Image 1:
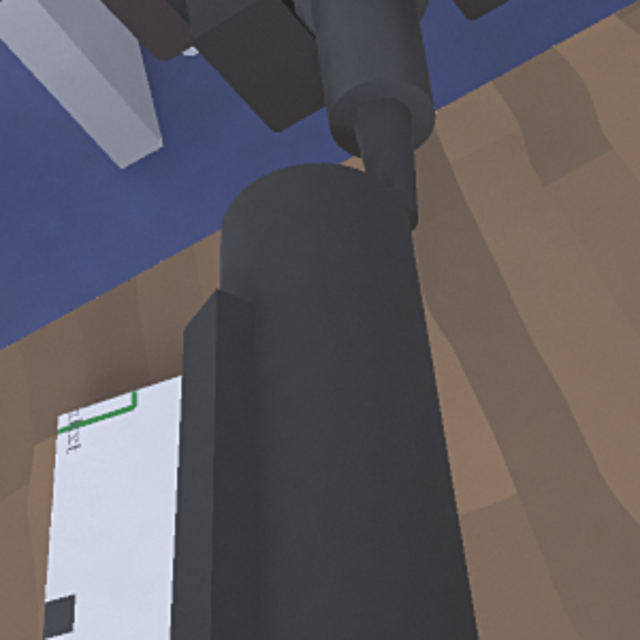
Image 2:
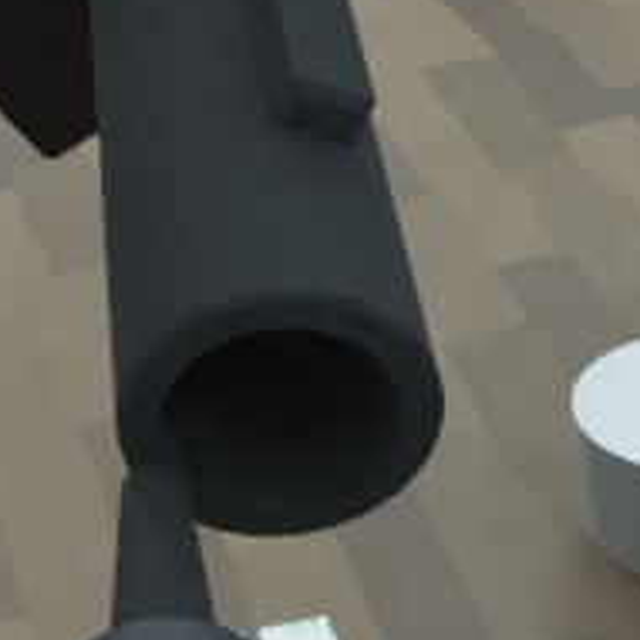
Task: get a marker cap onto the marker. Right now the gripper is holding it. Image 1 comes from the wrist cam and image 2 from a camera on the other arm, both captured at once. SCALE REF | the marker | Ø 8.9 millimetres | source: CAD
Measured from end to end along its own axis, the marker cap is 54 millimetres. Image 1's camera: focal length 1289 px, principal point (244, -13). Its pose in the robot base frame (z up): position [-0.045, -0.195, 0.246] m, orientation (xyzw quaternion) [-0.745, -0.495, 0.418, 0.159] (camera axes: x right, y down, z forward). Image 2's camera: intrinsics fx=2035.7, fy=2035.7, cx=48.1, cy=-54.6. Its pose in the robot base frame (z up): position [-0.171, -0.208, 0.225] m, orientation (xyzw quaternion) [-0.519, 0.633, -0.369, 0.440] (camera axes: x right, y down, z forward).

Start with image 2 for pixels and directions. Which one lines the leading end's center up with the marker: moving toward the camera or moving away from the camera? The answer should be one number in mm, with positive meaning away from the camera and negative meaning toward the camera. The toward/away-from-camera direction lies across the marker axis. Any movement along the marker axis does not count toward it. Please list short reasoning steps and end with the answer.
Image 2: leading end at (280, 423), marker at (154, 489)
Image 1: leading end at (315, 233), marker at (398, 221)
Let g be the gap along the axis, d the offset away from image 2's camera, and s the offset to the right in image 2
s ≈ 5.2 mm
In image 2 it looks 2.2 mm out along the axis: 0.68 g - 0.74 d + 0.03 s = 2.2
In image 1 it looks 0.0 mm out along the axis: 0.71 g + 0.66 d + 0.25 s = 0.0
Solving: g = 0.4 mm, d = -2.4 mm
Answer: 2.4
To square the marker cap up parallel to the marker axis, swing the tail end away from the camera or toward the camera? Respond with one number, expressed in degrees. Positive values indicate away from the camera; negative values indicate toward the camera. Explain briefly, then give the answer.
Leading end at (280, 423)
30 mm back along its center line: (215, 18)
If it were straight, that would be at (223, 38)
The difference has a component of 20.3 px toward the camera
At about 16.65 px/mm, that's 20.3 / 16.65 = 1.2 mm
Its tail end leans asin(1.2 / 30) = 2° that way, so its leading end points away from the camera
Answer: 2
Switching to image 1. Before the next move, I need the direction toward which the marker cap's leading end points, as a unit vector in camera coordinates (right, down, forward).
[0.00, -0.53, 0.85]
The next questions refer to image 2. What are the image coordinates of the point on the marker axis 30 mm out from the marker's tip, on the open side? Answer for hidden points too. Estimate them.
(128, 91)
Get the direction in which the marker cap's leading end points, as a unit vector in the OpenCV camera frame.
[0.01, 0.50, -0.87]
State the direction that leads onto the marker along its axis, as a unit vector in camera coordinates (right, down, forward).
[0.00, 0.46, -0.89]
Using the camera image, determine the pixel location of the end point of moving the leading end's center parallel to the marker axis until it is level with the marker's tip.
(281, 430)
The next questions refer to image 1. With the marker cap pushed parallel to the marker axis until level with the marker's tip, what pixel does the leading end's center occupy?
(314, 229)
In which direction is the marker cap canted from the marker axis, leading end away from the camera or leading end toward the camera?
Away
